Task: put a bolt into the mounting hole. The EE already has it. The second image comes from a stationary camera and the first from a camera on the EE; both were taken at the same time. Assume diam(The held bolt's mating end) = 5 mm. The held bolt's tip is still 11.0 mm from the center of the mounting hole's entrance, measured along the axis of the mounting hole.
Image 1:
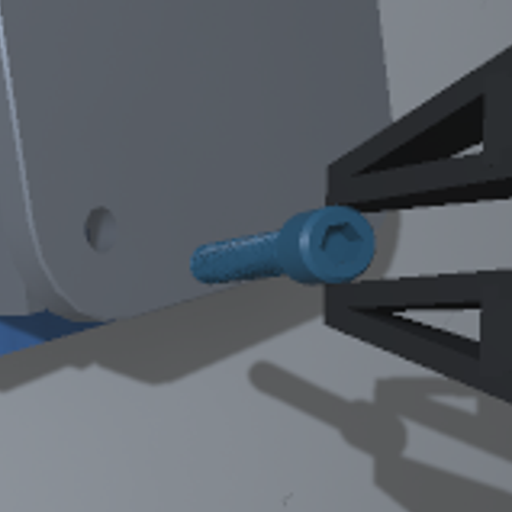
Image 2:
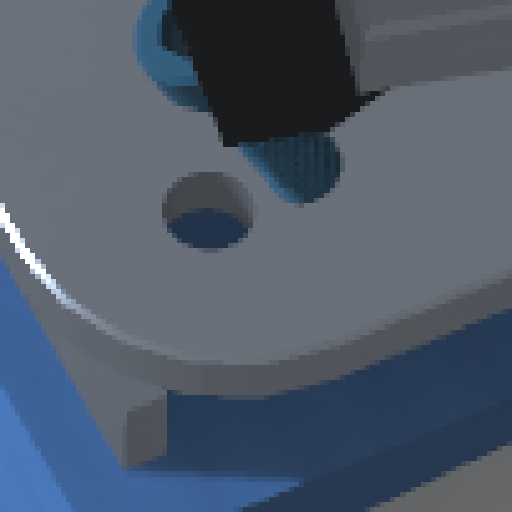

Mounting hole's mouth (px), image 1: x=101, y=230
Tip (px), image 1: x=208, y=264
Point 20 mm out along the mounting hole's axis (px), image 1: x=261, y=207
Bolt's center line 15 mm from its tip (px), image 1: x=301, y=249
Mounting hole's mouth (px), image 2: x=209, y=211
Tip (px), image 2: x=306, y=170
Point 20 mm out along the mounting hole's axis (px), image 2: x=217, y=36
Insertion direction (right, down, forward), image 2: [-0.08, 0.51, 0.86]
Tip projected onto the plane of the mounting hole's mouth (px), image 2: x=301, y=264
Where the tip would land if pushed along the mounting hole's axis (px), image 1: x=126, y=271
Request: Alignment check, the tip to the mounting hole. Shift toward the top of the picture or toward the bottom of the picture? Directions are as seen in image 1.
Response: Up
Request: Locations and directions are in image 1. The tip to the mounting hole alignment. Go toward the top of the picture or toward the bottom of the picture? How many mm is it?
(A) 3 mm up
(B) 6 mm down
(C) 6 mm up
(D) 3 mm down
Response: C
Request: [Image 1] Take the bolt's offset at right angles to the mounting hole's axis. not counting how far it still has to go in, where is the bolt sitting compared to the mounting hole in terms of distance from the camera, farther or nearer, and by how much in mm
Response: farther, 4 mm
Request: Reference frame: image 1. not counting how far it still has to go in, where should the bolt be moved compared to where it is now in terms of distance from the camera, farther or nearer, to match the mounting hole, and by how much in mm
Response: nearer, 4 mm
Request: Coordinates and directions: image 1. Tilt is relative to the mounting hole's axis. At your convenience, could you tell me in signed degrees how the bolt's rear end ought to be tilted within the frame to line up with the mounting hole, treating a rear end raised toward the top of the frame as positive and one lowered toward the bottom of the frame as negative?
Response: -3°
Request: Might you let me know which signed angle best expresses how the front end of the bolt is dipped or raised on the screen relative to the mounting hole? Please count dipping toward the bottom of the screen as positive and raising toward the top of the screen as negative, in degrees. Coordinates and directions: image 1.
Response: +3°
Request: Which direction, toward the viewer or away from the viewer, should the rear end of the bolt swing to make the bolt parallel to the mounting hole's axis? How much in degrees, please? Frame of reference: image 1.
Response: 23 deg away
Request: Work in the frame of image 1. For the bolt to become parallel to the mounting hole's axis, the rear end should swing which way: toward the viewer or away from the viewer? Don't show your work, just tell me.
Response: Away
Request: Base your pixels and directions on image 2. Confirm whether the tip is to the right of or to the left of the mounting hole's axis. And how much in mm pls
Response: 6 mm right
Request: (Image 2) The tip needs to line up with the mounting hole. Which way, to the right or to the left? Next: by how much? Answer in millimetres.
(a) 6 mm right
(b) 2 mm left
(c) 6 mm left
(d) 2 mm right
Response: c
